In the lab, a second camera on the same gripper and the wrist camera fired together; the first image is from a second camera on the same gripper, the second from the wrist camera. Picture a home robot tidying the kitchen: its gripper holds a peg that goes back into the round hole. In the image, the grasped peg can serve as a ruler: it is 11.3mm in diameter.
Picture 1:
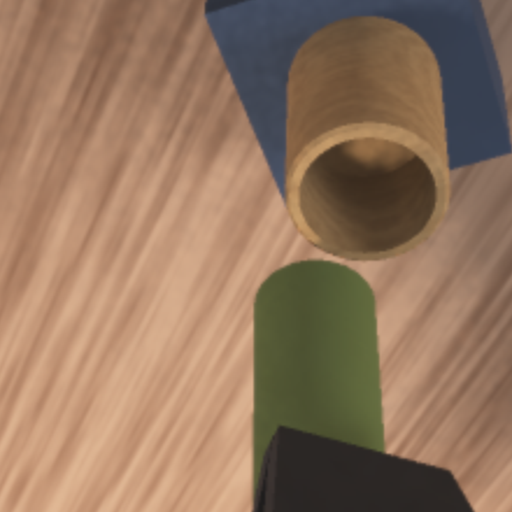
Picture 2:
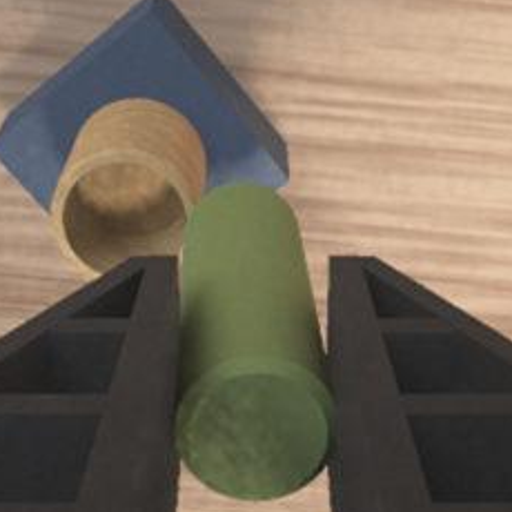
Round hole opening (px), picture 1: (367, 197)
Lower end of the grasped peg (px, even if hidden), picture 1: (314, 300)
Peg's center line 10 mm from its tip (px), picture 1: (316, 375)
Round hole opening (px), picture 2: (124, 222)
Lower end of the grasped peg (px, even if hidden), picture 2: (241, 235)
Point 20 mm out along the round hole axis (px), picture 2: (103, 306)
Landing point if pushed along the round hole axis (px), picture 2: (241, 230)
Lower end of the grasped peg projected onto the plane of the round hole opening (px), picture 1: (314, 290)

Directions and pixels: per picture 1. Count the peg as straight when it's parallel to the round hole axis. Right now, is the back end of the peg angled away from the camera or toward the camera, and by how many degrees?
Away from the camera, 3 degrees

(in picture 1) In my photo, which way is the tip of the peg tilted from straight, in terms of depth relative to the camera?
Toward the camera

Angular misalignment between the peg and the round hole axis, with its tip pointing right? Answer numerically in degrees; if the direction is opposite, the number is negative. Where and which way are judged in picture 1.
-1

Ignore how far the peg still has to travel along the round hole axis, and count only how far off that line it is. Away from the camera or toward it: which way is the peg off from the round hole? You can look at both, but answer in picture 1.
away

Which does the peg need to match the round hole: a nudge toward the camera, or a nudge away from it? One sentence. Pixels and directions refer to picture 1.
It needs a nudge toward the camera.
